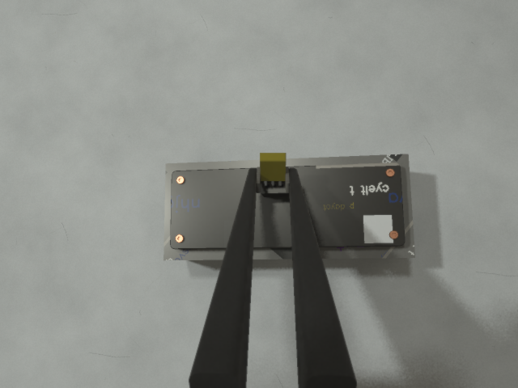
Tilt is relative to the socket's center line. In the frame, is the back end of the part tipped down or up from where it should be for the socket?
up
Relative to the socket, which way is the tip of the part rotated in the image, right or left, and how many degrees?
Left, 5 degrees
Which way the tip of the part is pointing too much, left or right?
It points too much to the left.
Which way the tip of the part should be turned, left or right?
It should be turned to the right.
